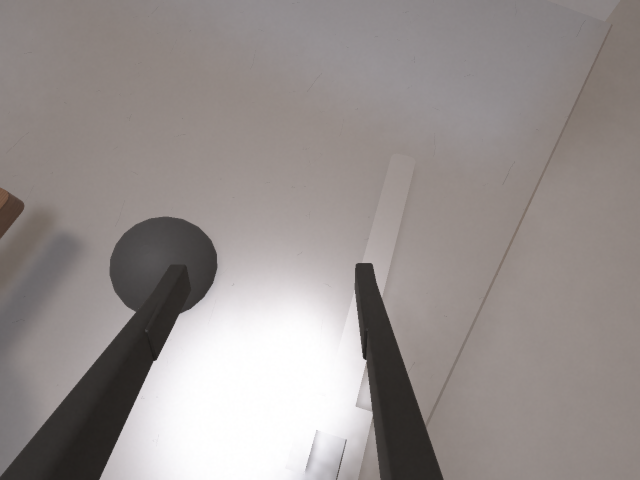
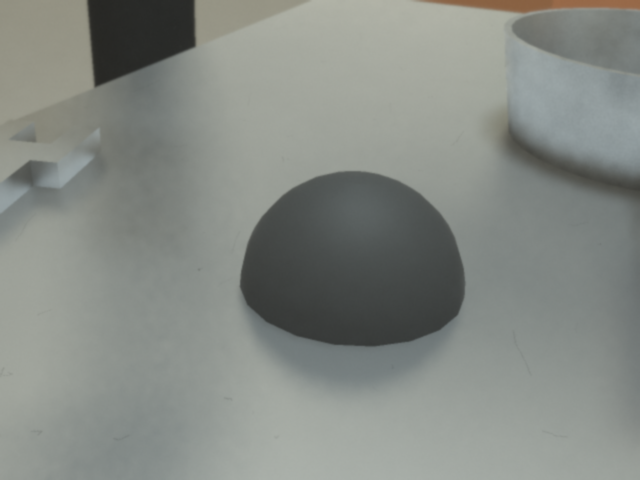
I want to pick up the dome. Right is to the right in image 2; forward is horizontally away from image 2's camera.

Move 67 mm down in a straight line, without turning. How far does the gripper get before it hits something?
All the way
